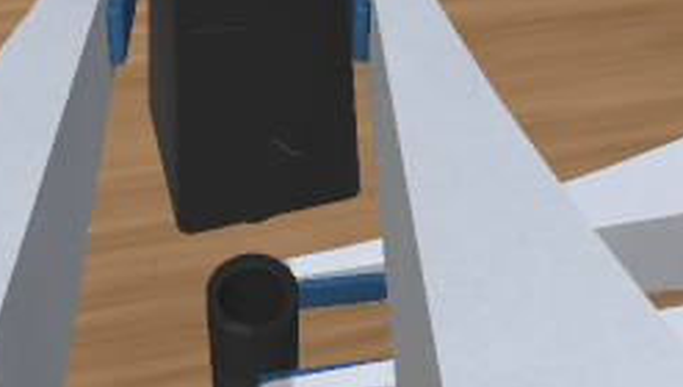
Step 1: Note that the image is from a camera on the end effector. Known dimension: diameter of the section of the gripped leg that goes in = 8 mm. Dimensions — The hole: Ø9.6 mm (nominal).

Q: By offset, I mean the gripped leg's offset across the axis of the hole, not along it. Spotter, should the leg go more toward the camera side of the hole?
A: Yes

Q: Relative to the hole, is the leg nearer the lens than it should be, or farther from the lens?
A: Farther
